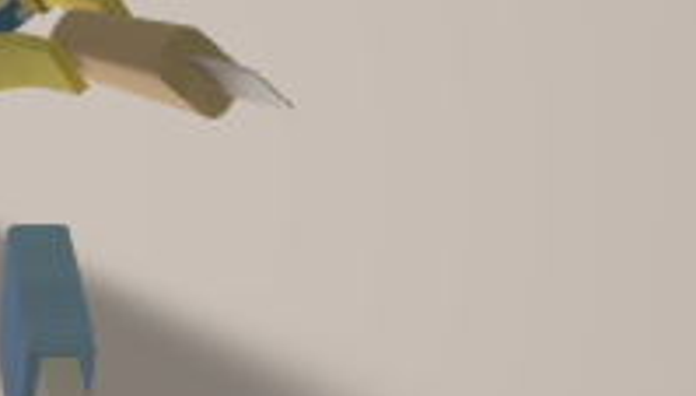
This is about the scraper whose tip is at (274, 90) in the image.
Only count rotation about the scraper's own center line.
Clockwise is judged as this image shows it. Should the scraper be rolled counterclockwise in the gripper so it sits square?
No
